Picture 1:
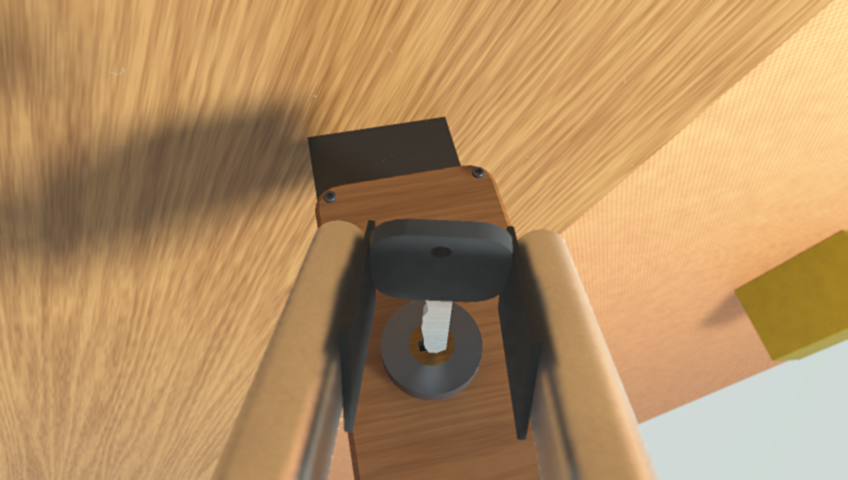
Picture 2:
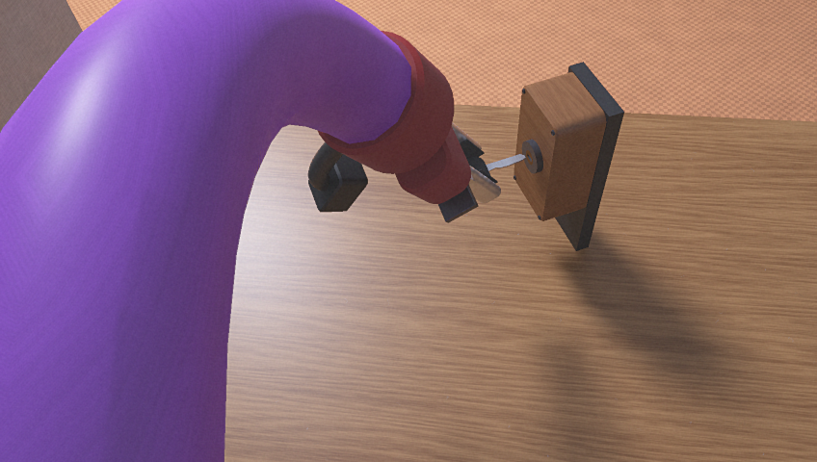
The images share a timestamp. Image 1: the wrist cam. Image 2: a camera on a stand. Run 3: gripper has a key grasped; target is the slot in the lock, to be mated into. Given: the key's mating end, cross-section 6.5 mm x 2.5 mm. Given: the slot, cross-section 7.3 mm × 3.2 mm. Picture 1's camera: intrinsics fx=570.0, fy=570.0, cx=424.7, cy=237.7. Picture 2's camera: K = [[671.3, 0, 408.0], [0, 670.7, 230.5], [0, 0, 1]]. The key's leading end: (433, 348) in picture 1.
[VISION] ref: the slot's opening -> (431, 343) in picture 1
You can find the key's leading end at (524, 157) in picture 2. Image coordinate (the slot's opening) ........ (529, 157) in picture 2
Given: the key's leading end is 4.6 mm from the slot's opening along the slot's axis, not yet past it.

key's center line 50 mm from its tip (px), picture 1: (440, 255)
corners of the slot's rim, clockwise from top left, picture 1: (417, 340), (443, 335), (446, 346), (420, 351)
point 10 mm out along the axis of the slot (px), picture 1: (433, 329)
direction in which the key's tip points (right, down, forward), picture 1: [-0.02, 0.51, 0.86]
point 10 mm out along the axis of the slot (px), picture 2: (518, 161)
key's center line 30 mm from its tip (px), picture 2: (490, 167)
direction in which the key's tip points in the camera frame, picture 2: [0.94, -0.31, 0.16]
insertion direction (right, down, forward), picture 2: [0.94, -0.30, 0.16]
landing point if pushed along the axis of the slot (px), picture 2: (529, 155)
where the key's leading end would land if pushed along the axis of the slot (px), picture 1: (432, 354)
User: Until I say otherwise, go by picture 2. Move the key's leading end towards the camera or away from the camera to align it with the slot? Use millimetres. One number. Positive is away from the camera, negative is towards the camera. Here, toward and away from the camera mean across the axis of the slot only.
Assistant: 3
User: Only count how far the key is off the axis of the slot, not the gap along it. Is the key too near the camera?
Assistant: Yes
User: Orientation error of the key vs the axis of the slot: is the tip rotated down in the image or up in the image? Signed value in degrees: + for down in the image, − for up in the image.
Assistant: 0
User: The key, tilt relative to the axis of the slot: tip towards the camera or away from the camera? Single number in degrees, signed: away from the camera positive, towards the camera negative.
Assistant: 0
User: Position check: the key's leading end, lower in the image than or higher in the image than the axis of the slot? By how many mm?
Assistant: higher, 1 mm
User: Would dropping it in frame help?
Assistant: Yes
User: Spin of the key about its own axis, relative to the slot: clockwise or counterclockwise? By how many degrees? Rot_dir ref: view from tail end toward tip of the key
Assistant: clockwise, 15°
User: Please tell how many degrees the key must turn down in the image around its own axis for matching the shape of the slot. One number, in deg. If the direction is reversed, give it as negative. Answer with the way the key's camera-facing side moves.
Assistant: -15
